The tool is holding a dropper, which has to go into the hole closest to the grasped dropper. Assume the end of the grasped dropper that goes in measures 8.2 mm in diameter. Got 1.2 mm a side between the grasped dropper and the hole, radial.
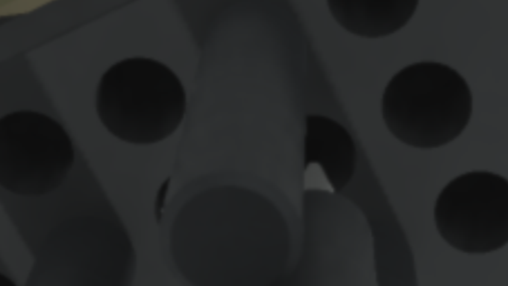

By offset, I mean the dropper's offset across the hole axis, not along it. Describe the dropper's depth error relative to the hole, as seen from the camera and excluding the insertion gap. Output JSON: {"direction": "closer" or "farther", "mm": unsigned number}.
{"direction": "closer", "mm": 1}
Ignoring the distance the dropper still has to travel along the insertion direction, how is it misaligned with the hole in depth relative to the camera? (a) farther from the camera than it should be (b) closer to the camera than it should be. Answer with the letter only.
b
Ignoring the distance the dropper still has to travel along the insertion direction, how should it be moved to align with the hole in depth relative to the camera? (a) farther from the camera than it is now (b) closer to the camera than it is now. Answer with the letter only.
a
